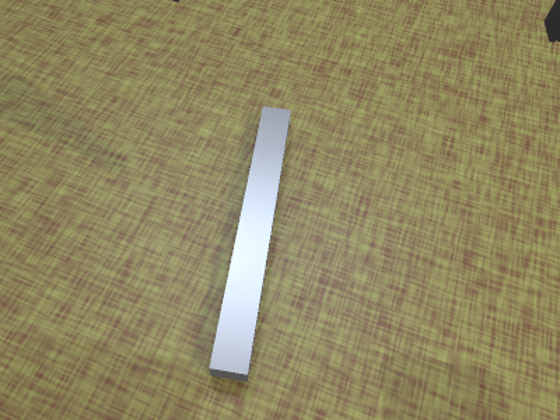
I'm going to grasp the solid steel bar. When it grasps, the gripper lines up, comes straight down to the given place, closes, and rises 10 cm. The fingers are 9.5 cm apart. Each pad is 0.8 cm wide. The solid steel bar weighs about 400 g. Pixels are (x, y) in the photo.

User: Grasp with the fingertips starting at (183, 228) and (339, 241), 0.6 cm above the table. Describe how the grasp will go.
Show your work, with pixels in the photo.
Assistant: Way in: clear.
The fingers overlap it by 0.9 cm from their tips.
Width at the pads: 1.9 cm
Once gripped, the pads press on it head-on.
Weight: about 400 g
Center of mass: (256, 224), 0.6 cm horizontally from the middle of where it's gripped
The pads can hold that.
Answer: It's held firmly, and lifts cleanly.
